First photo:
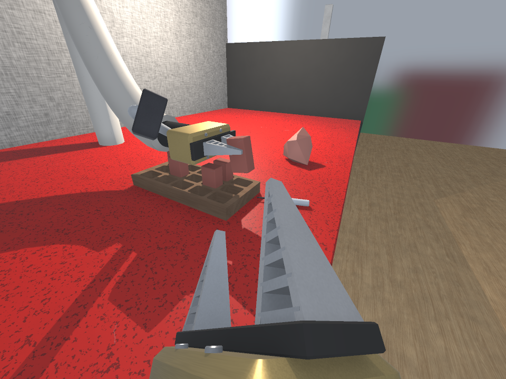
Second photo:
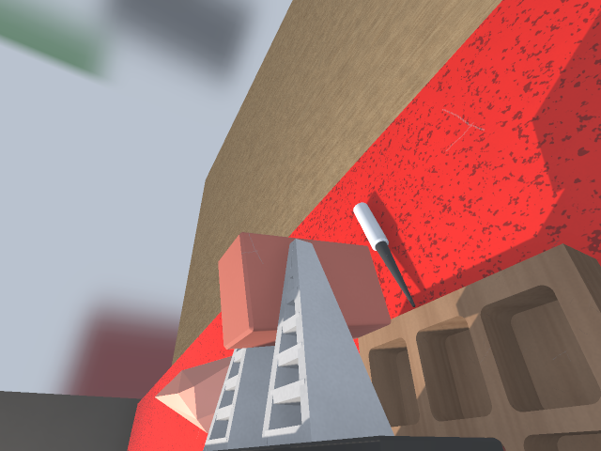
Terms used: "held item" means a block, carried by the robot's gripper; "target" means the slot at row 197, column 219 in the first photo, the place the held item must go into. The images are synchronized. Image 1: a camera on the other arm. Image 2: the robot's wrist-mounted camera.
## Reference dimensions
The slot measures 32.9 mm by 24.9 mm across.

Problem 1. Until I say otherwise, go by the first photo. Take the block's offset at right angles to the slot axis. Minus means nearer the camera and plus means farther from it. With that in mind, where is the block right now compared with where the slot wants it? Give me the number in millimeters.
+12 mm
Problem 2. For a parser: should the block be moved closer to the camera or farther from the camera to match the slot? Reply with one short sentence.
It should be moved closer to the camera.
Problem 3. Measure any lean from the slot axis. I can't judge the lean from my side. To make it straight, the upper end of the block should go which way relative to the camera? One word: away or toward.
toward
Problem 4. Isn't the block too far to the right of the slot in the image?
Yes
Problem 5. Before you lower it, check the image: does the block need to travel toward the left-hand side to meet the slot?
Yes
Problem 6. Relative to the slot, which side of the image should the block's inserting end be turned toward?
Left
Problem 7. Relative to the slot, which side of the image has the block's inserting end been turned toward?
Right
